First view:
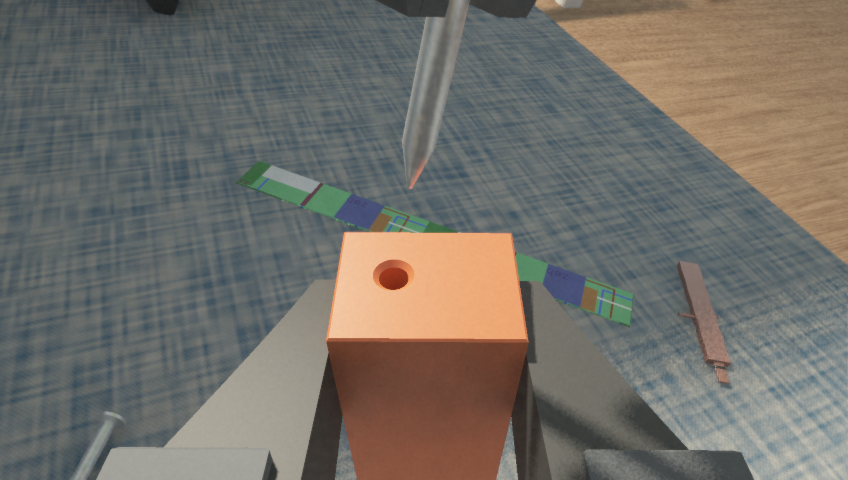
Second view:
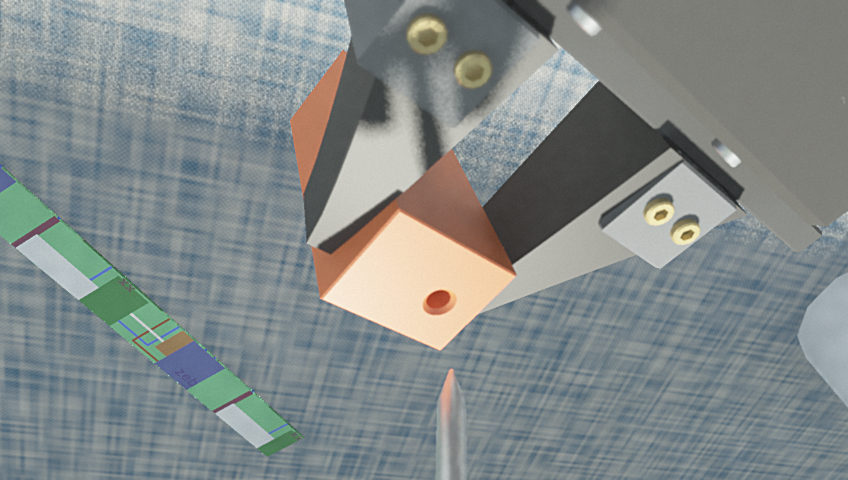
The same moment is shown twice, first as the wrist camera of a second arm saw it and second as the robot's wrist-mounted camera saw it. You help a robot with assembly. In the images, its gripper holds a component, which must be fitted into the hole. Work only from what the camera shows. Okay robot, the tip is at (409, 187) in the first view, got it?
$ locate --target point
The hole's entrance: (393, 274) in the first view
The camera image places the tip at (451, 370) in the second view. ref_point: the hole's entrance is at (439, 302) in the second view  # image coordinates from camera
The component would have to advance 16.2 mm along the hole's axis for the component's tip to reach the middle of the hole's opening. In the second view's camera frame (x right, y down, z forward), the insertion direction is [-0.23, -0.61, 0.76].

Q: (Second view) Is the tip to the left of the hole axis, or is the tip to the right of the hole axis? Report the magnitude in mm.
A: left, 1.9 mm

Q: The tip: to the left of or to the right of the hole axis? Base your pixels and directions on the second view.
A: left

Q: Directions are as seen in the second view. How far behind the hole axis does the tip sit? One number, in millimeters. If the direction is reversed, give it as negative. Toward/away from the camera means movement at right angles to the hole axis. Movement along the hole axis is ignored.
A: -1.9

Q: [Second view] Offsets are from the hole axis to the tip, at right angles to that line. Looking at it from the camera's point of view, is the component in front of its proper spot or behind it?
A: front

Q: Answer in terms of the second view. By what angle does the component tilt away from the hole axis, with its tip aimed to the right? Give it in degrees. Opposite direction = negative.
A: 15
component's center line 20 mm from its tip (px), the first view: (443, 26)
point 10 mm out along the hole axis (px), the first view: (390, 225)
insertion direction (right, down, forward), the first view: [-0.01, 0.71, 0.70]
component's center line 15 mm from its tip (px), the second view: (451, 456)
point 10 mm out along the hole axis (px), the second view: (455, 344)
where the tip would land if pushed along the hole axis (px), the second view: (426, 298)
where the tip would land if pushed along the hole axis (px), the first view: (411, 272)

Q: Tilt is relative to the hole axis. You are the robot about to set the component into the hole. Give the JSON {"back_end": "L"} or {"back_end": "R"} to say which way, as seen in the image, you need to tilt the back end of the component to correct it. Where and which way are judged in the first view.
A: {"back_end": "L"}

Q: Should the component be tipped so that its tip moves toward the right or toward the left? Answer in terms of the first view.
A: Its tip should move toward the right.
